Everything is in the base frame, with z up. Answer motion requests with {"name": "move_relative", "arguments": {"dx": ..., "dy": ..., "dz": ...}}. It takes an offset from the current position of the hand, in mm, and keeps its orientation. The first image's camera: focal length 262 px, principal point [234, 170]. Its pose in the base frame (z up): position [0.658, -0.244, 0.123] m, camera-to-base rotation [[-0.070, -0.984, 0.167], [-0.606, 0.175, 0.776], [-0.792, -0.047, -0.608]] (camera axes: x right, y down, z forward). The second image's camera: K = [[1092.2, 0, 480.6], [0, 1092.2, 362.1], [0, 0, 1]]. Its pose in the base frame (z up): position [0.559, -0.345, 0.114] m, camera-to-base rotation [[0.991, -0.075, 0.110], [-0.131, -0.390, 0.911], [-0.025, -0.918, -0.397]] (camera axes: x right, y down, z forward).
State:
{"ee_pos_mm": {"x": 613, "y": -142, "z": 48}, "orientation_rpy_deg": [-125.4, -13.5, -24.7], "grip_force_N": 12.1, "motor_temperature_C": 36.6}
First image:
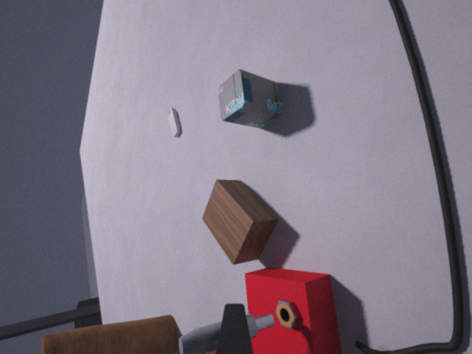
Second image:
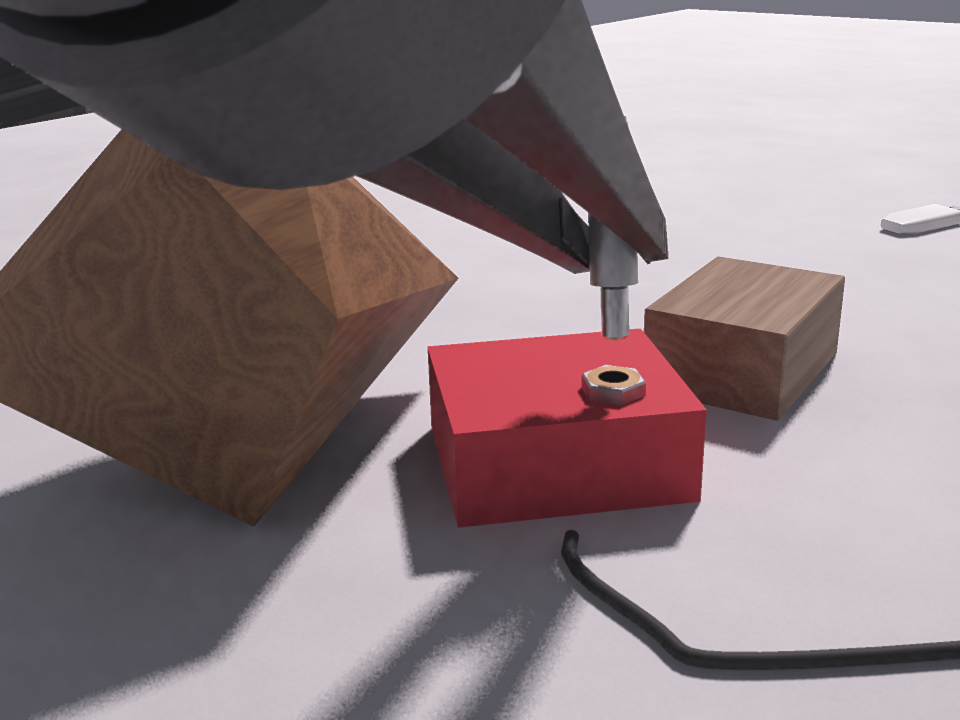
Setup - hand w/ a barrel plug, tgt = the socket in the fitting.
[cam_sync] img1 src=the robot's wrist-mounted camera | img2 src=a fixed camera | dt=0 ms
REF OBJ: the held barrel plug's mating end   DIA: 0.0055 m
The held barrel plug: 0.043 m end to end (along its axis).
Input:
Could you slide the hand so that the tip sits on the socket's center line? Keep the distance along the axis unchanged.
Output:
{"name": "move_relative", "arguments": {"dx": 0, "dy": 0, "dz": 0}}
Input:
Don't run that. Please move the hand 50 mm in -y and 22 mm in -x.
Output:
{"name": "move_relative", "arguments": {"dx": -22, "dy": -50, "dz": 0}}
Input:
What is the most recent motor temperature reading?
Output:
36.6 C
